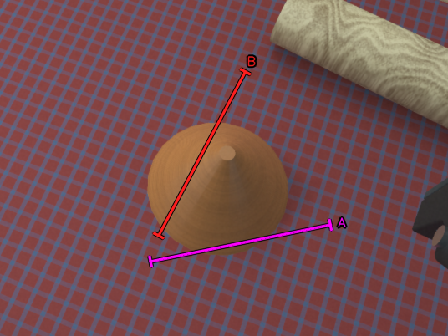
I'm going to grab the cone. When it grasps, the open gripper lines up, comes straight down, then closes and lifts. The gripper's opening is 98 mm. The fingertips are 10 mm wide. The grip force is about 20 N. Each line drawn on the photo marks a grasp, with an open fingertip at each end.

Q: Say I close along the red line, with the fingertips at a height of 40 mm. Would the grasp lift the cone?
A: No.
